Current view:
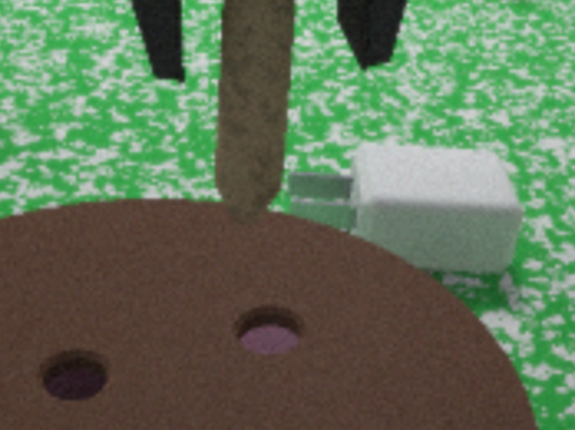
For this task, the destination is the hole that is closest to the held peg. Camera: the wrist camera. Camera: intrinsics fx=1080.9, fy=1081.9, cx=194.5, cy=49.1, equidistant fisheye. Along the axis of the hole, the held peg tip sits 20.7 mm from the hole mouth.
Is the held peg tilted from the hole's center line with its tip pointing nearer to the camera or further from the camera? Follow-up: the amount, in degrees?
Nearer, 4°
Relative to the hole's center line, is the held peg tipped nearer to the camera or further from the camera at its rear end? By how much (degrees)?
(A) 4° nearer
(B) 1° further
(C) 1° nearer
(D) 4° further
D
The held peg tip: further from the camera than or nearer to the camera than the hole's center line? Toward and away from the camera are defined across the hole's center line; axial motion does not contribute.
Nearer
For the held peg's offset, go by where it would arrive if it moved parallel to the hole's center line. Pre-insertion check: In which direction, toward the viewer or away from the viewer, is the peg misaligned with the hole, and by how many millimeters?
Toward the viewer, 3.4 mm
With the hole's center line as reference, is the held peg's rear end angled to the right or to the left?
Right
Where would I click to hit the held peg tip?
(245, 219)
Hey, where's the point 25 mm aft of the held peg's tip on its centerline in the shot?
(257, 27)
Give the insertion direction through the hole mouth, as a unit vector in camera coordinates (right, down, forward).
[0.04, 0.90, 0.43]
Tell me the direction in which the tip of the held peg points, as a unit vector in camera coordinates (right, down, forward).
[-0.03, 0.93, 0.37]
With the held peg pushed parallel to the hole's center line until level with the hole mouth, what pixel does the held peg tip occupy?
(248, 345)
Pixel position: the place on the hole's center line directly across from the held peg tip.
(268, 203)
